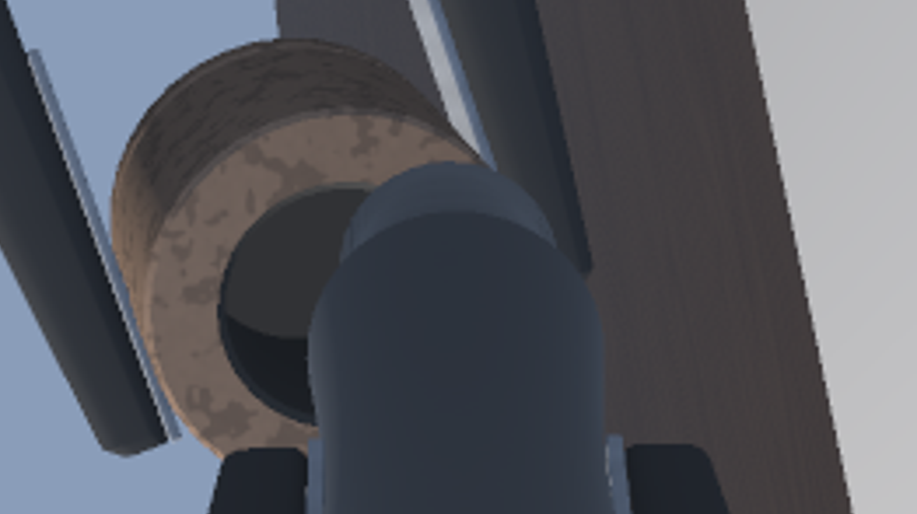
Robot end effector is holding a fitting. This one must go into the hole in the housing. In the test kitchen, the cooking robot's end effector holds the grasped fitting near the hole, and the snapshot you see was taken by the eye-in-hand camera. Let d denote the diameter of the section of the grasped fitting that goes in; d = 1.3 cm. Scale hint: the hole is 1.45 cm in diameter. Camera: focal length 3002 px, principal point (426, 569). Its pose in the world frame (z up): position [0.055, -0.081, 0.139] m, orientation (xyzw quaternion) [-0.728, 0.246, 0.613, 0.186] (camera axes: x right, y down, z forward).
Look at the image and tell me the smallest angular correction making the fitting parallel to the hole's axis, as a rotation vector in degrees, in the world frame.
[8, 6, 1]

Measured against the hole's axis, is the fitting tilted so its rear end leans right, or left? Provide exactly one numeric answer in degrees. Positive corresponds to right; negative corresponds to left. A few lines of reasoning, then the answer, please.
Tip at (448, 266)
30 mm back along its center line: (461, 423)
If it were straight, that would be at (564, 417)
The difference has a component of 101.8 px left
At about 19.45 px/mm, that's 101.8 / 19.45 = 5.2 mm
Its rear end leans asin(5.2 / 30) = 10° that way, so its tip points right
Answer: -10

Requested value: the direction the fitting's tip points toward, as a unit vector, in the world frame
[-0.54, 0.83, -0.17]

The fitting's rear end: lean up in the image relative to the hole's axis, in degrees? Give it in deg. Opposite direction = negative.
0

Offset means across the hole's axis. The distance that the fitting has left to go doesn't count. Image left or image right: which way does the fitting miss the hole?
Image right

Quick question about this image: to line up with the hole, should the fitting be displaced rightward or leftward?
It should be displaced leftward.

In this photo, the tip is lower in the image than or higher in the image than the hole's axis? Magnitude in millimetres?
3.3 mm higher
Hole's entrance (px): (344, 307)
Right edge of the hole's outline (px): (461, 300)
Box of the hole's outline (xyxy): [227, 191, 460, 420]
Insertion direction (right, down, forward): [-0.19, -0.35, 0.92]
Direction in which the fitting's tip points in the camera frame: [-0.01, -0.36, 0.93]
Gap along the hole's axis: 3.9 mm
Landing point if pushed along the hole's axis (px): (436, 249)
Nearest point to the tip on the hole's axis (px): (355, 324)
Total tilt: 10 deg
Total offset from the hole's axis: 6.6 mm
